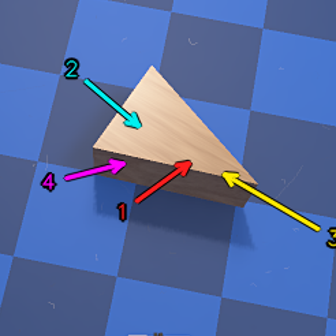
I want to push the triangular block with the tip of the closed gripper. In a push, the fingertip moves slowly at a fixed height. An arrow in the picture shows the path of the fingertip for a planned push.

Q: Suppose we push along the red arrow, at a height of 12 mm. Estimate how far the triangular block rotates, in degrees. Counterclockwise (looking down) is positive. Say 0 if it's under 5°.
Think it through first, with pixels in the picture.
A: The push goes from (137, 200) to (188, 163).
In the picture, it goes mostly right.
The center of mass is at (163, 145). Projected to the push's height, it's at (163, 150).
The push's line passes below the center of mass.
Pushing right, below the center of mass, turns it counterclockwise.
Answer: 27
